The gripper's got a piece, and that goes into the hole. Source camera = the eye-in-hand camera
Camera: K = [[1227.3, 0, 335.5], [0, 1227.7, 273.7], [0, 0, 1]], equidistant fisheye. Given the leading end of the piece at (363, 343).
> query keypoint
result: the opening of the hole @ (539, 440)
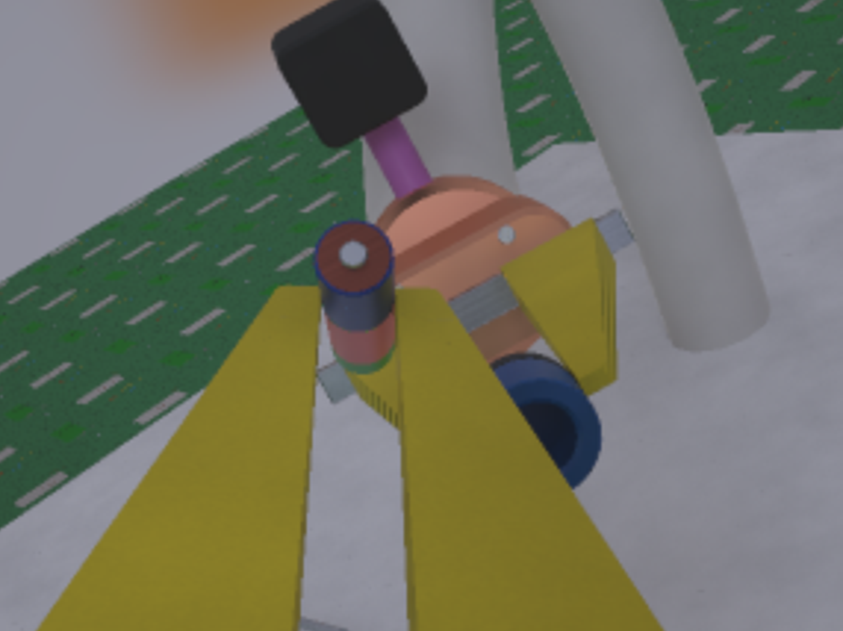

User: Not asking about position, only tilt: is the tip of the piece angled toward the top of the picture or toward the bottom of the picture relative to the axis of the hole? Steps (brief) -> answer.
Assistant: Tip at (363, 343)
30 mm back along its center line: (357, 289)
If it were straight, that would be at (360, 382)
The difference has a component of 90.2 px toward the top of the picture
At about 7.04 px/mm, that's 90.2 / 7.04 = 12.8 mm
Its back end leans asin(12.8 / 30) = 25° that way, so its tip points toward the bottom of the picture
=> down

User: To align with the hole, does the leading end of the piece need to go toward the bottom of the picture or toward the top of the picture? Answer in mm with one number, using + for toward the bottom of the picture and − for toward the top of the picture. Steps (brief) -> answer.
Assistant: Tip at (363, 343), hole at (539, 440)
Gap along the axis ≈ 3.2 mm
Pushed straight in, it lands at (363, 340)
Its miss has a component of 100.5 px toward the top of the picture
Scale that way ≈ 5.82 px/mm
Offset = 100.5 / 5.82 = 17.3 mm
=> 17.3

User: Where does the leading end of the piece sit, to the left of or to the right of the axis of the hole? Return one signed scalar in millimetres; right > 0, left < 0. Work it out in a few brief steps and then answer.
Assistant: Tip at (363, 343), hole at (539, 440)
Gap along the axis ≈ 3.2 mm
Pushed straight in, it lands at (363, 340)
Its miss has a component of 178.3 px left
Scale that way ≈ 5.95 px/mm
Offset = 178.3 / 5.95 = 30.0 mm
=> -30.0

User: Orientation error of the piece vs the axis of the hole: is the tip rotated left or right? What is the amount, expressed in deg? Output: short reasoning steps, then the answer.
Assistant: Tip at (363, 343)
30 mm back along its center line: (357, 289)
If it were straight, that would be at (360, 382)
The difference has a component of 4.2 px left
At about 7.15 px/mm, that's 4.2 / 7.15 = 0.6 mm
Its back end leans asin(0.6 / 30) = 1° that way, so its tip points right
=> 1° right

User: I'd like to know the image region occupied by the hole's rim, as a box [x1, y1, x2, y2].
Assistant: [501, 403, 577, 477]

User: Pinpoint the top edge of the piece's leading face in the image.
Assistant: (363, 314)

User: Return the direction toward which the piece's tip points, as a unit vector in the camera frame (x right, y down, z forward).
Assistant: [0.05, 0.31, 0.95]

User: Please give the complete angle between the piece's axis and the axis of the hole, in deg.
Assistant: 25
